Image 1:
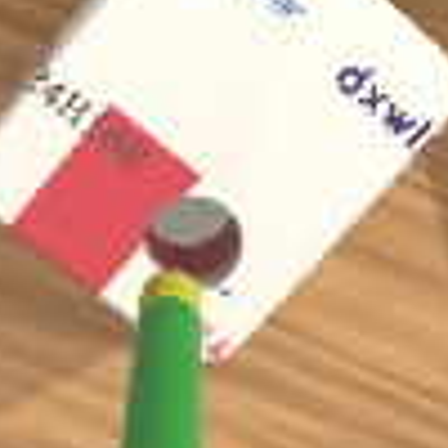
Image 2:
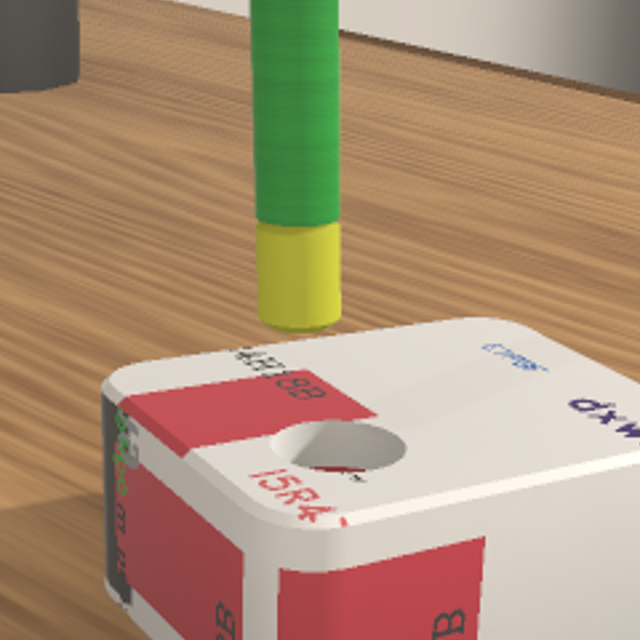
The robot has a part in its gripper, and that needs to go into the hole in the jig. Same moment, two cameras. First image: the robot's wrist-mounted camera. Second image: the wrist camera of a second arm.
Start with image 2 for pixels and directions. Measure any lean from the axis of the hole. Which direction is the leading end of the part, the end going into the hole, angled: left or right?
right

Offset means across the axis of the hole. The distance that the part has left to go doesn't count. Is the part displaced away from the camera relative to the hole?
No

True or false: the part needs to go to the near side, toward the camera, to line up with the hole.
False

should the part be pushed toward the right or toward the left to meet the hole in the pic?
toward the right

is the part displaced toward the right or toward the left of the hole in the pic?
toward the left

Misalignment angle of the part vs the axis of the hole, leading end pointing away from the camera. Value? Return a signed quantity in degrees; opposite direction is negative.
-1
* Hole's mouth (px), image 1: (193, 243)
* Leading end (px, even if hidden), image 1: (170, 297)
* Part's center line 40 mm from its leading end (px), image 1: (163, 410)
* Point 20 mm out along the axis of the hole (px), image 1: (199, 286)
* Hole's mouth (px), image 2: (338, 445)
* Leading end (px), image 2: (299, 324)
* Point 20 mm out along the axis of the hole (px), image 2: (345, 277)
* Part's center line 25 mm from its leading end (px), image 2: (295, 92)
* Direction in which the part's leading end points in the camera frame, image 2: [-0.04, 0.92, 0.39]
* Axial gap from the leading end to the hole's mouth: 0.0150 m
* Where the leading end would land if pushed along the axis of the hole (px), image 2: (296, 450)
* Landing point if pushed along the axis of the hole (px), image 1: (168, 264)
